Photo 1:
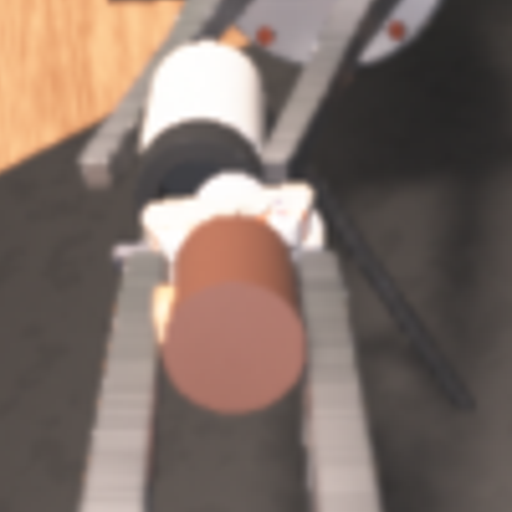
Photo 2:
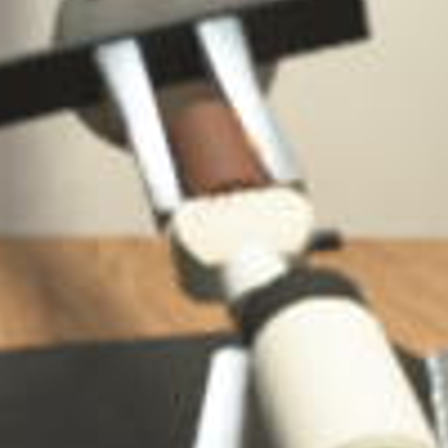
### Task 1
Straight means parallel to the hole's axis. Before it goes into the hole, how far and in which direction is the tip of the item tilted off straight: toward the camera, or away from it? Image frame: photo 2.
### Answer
10° away from the camera

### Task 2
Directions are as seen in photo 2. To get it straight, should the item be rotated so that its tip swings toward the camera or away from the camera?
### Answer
Toward the camera

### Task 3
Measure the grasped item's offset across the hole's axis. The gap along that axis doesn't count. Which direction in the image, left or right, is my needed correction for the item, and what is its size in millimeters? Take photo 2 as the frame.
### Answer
Right, 5 mm

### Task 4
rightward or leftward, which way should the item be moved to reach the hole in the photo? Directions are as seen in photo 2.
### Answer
rightward
